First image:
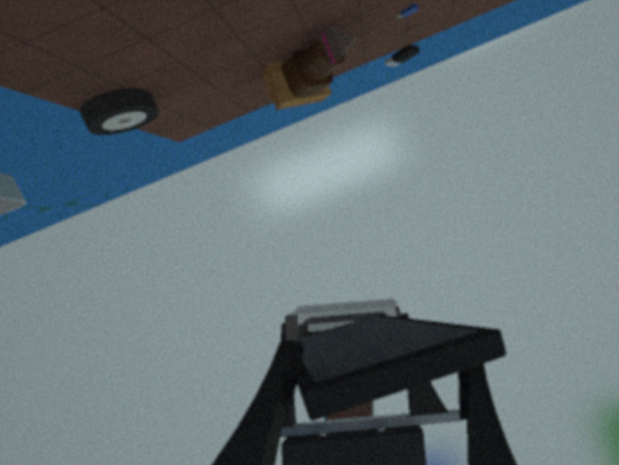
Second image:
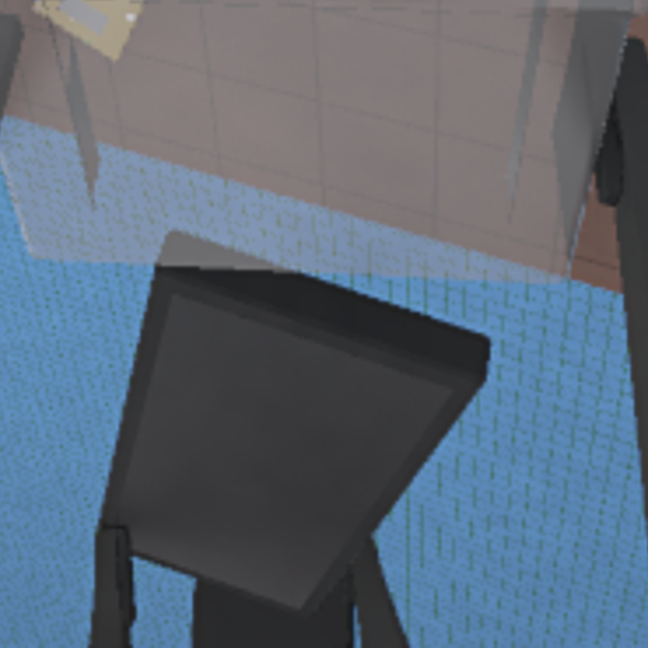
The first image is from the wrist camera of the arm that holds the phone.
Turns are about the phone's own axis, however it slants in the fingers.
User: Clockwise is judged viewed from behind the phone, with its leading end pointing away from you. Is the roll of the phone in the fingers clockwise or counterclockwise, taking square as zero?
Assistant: counterclockwise
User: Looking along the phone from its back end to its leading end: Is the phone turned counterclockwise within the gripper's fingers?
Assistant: yes
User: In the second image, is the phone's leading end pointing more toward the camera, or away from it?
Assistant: toward
